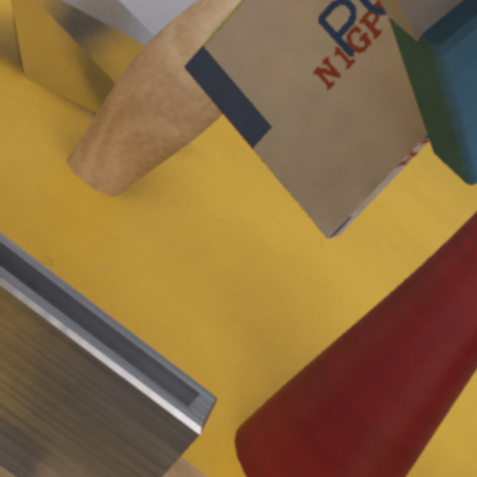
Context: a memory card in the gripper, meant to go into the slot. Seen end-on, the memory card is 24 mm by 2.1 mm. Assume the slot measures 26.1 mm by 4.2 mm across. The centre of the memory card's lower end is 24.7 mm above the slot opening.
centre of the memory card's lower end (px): [259, 151]
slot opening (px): [94, 325]
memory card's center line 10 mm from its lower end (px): [322, 81]
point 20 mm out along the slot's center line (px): [230, 178]
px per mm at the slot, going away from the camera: 4.6
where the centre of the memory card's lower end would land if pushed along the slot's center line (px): [85, 338]
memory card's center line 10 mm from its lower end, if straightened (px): [326, 78]

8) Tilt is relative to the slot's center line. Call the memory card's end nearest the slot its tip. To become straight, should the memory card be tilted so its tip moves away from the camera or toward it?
It should be tilted so its tip moves toward the camera.

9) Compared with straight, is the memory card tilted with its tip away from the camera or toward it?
It's tilted with its tip away from the camera.

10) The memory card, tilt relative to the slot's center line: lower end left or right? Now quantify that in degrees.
0°

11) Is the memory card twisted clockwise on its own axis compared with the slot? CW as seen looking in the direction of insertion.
yes

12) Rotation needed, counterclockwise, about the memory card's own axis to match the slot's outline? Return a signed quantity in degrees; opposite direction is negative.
22

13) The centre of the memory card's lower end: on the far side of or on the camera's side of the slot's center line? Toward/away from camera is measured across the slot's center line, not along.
camera's side

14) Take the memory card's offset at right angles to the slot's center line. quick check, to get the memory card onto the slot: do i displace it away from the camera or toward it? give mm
away from the camera, 3 mm
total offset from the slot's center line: 3 mm
